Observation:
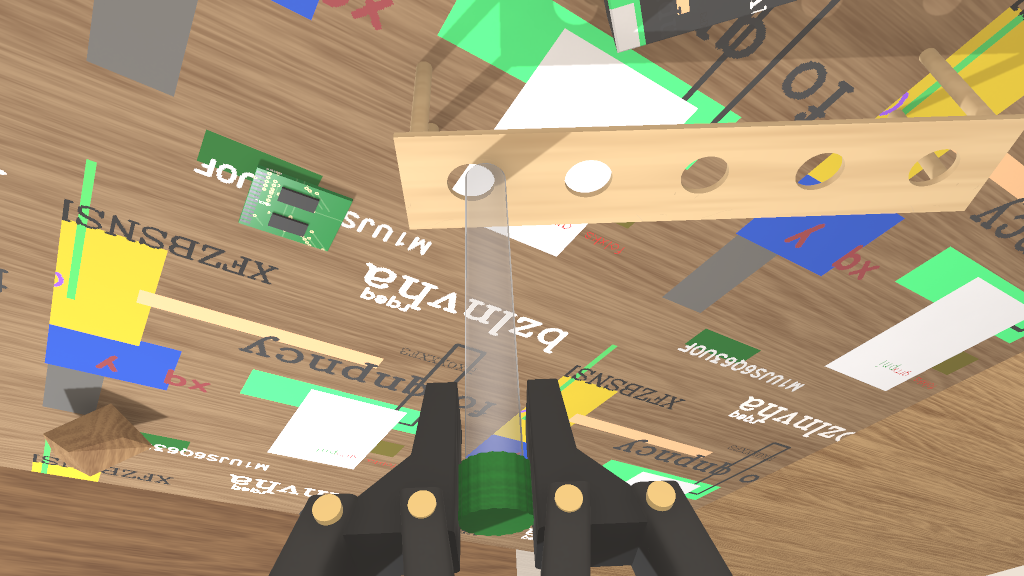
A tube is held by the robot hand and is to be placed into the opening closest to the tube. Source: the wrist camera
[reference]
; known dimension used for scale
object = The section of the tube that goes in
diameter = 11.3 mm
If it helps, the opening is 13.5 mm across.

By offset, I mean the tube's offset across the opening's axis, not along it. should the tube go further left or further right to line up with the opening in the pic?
further left

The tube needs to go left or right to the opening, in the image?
Left

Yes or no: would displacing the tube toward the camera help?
No
